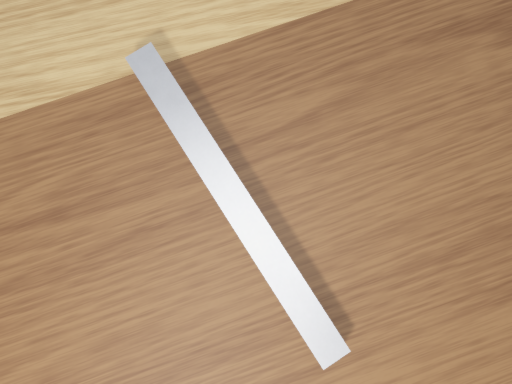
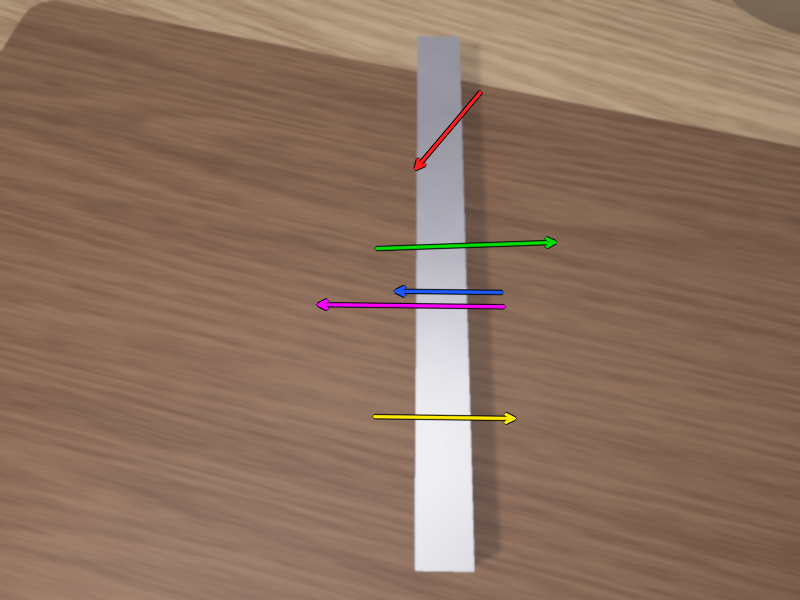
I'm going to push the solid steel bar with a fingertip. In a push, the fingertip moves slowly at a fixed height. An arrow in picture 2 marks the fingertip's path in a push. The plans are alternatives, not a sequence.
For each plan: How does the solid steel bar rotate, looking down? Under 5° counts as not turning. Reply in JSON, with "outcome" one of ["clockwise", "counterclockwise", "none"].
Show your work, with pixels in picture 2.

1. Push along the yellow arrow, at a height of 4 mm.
Center of mass: [439, 268]
Path: [374, 416] to [513, 418]
Looking along the push, its line passes 67 mm right of the center of mass.
Pushing on the right turns it counterclockwise.
Answer: {"outcome": "counterclockwise"}

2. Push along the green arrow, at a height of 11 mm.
Center of mass: [439, 268]
Path: [376, 248] to [554, 242]
Looking along the push, its line passes 11 mm left of the center of mass.
Pushing on the left turns it clockwise.
Answer: {"outcome": "clockwise"}
